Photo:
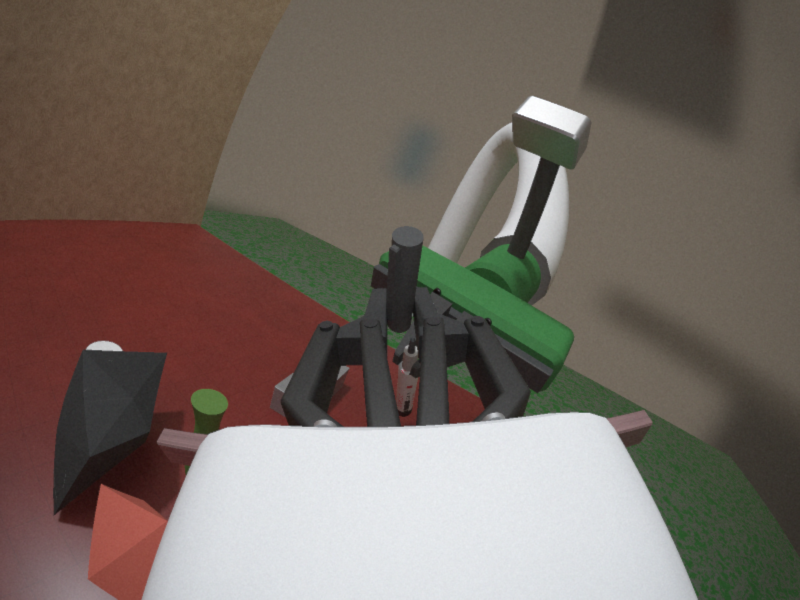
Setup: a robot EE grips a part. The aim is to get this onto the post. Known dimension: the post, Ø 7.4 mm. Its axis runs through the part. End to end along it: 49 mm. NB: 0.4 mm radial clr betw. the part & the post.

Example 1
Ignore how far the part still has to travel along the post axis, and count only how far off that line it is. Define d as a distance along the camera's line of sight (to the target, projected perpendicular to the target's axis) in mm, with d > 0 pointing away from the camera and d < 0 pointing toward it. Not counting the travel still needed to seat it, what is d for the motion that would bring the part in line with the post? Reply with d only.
-4.3
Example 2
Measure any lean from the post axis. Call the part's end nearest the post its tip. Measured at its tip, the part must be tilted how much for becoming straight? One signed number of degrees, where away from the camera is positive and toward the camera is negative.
-2°
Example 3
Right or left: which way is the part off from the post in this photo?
It's off to the left.
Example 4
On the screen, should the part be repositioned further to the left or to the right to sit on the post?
It should be repositioned further to the right.
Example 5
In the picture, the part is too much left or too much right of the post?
Too much left
